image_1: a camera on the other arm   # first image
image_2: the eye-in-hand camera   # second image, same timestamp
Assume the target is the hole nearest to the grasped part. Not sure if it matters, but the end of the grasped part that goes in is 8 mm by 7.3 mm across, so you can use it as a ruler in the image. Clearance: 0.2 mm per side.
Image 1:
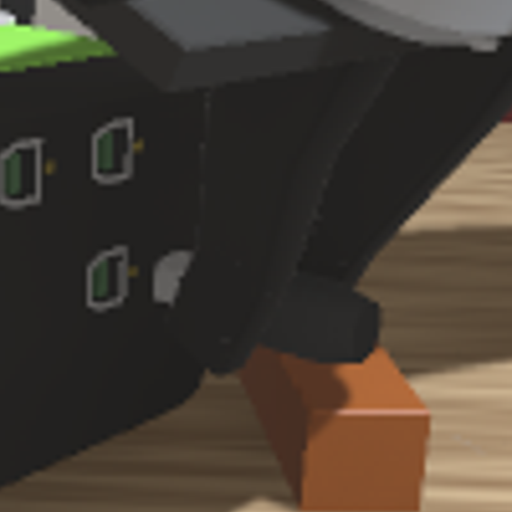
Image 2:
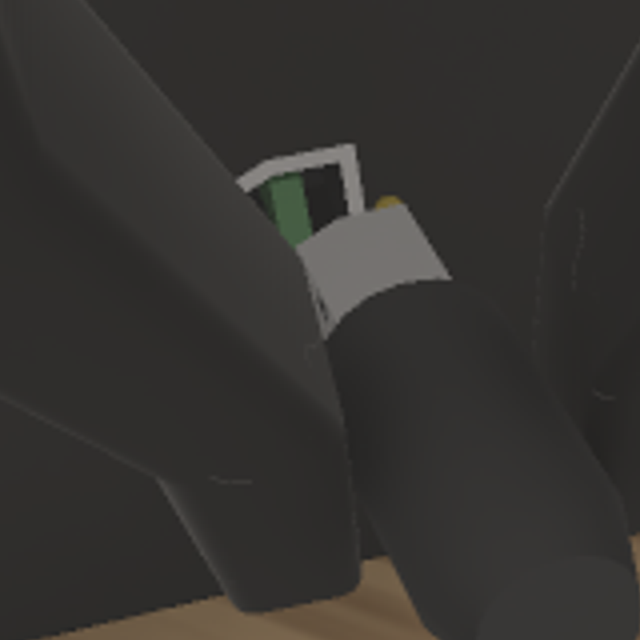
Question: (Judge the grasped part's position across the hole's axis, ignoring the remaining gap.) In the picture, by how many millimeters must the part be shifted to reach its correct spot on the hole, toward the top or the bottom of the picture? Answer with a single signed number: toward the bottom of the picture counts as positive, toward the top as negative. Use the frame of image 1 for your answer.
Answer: +3.6 mm
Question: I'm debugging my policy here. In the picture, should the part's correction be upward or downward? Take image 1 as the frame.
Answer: Downward
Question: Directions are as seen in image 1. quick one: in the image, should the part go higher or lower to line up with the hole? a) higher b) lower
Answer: b
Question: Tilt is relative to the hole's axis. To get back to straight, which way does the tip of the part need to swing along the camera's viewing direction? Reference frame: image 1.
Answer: Away from the camera
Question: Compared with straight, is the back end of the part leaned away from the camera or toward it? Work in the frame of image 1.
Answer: Away from the camera
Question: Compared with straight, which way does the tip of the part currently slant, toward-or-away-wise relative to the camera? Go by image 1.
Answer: Toward the camera
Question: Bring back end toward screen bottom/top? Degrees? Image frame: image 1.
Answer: Toward screen bottom, 2°
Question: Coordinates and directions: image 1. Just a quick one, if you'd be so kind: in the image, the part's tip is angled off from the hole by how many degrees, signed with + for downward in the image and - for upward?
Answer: +2°
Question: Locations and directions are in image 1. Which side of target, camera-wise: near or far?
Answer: Far.
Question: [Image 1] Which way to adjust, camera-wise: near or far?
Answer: Near.
